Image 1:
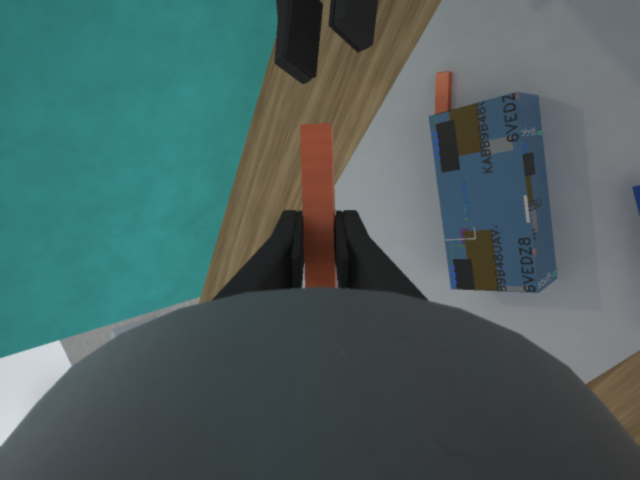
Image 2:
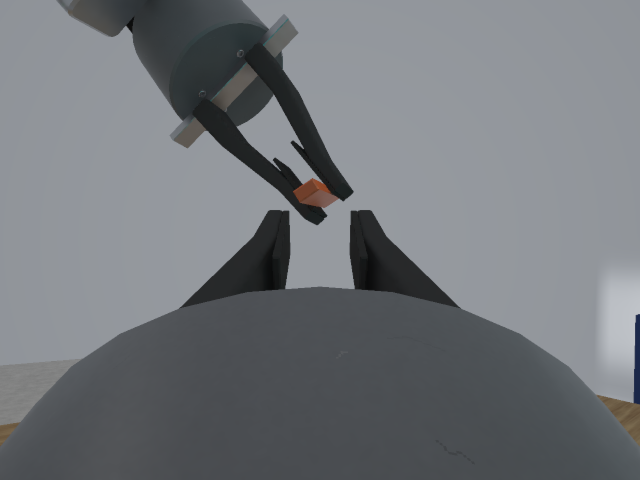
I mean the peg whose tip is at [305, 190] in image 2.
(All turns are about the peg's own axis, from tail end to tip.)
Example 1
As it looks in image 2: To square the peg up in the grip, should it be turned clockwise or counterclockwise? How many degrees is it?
counterclockwise, 9°
